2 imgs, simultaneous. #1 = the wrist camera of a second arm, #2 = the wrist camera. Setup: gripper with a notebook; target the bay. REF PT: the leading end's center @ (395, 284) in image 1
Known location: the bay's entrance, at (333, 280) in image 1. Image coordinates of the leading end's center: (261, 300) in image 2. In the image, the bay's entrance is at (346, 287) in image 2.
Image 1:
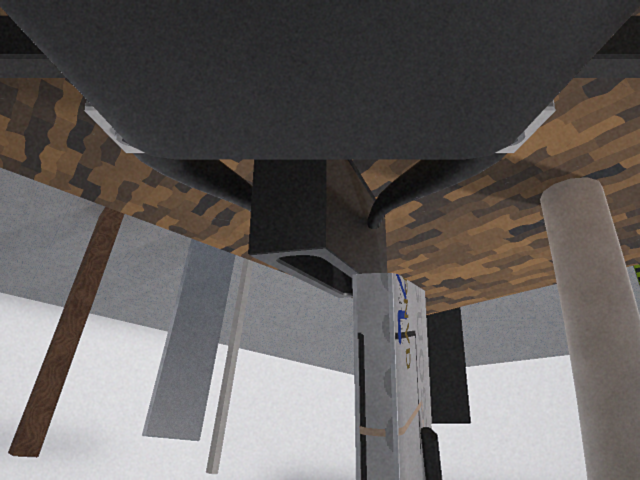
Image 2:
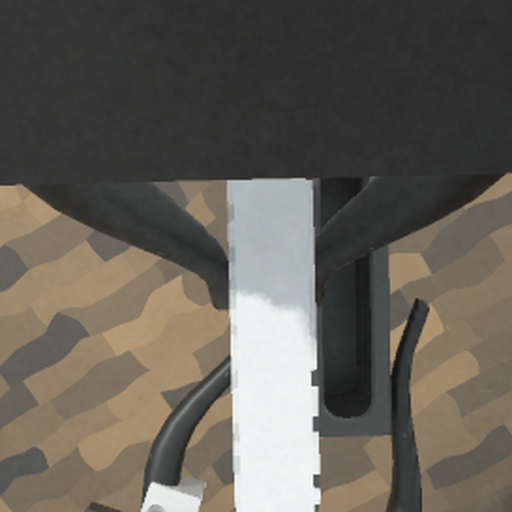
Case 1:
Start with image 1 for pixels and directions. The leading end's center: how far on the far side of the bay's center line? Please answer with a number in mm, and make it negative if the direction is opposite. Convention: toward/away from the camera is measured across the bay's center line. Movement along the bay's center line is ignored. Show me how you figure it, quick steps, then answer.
Leading end at (395, 284), bay at (333, 280)
Gap along the axis ≈ 3.9 mm
Pushed straight in, it lands at (395, 274)
Its miss has a component of 4.9 px toward the camera
Scale that way ≈ 0.53 px/mm
Offset = 4.9 / 0.53 = 9.2 mm
=> -9.2
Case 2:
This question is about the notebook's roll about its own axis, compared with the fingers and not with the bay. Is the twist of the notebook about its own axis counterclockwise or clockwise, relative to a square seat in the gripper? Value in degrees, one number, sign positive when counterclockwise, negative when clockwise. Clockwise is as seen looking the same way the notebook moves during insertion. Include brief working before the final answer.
Across its leading end, its midline runs from (378, 285) to (414, 284)
Square in the fingers, that would run from (378, 285) to (414, 284)
So it's rolled about 0°
=> 0
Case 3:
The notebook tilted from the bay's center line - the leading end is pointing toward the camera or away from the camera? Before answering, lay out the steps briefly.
If it were straight, the notebook would be seen about 79° from end-on
It's seen about 85° from end-on
Its tail end leans 85 - 79 = 6° away from the camera, so its leading end points toward the camera
=> Toward
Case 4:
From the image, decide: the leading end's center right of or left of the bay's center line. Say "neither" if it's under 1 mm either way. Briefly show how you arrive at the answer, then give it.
Leading end at (395, 284), bay at (333, 280)
Gap along the axis ≈ 3.9 mm
Pushed straight in, it lands at (395, 274)
Its miss has a component of 61.7 px right
Scale that way ≈ 2.64 px/mm
Offset = 61.7 / 2.64 = 23.4 mm
=> Right
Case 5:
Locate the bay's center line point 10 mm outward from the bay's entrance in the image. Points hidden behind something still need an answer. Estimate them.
(333, 305)
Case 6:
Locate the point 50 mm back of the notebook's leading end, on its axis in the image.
(401, 432)
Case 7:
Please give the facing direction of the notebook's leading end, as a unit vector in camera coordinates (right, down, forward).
[0.00, -0.98, 0.20]
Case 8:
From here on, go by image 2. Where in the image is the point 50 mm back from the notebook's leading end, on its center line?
(265, 295)
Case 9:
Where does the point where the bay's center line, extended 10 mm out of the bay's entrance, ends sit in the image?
(350, 289)
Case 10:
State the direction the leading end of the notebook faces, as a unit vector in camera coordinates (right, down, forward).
[-0.02, 0.00, 1.00]
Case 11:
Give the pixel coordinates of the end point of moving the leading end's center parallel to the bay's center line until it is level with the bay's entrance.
(261, 299)
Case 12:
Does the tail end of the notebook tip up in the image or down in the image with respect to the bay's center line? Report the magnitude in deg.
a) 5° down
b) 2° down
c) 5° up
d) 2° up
c
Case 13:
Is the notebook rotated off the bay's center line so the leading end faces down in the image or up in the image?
Down
